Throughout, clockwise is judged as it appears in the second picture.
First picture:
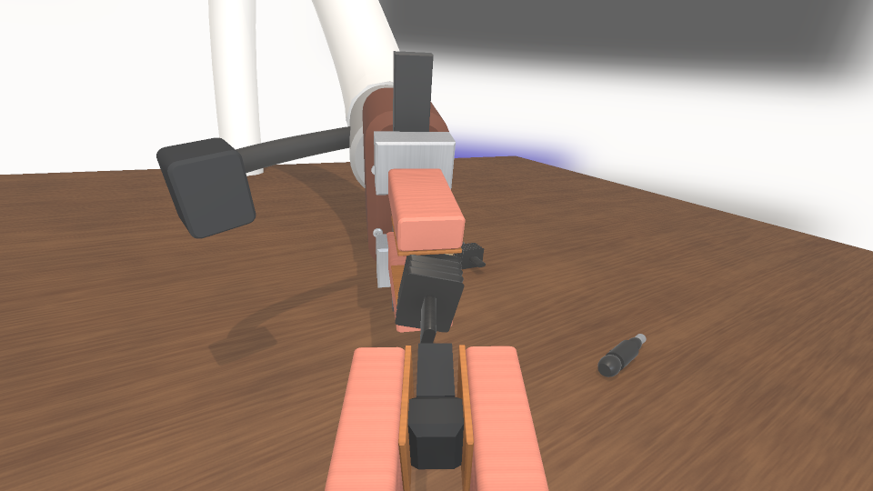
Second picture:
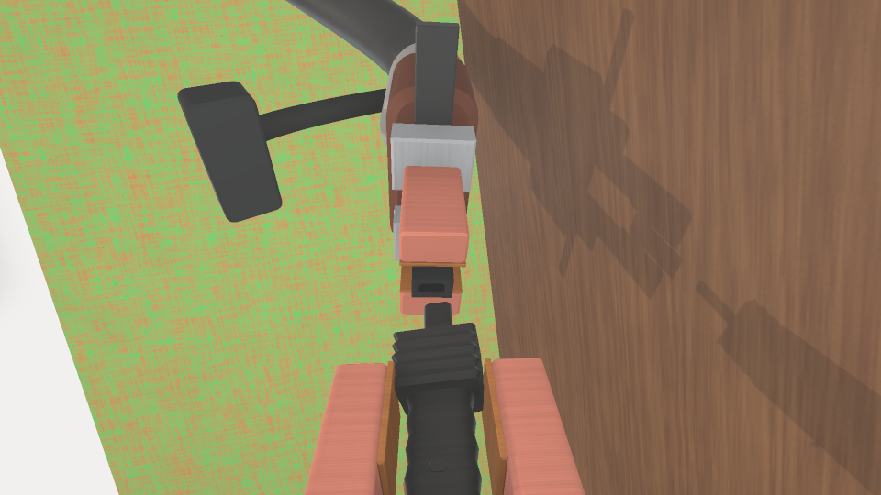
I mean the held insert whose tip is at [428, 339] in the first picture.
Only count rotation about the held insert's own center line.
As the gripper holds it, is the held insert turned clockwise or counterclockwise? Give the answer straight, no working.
counterclockwise
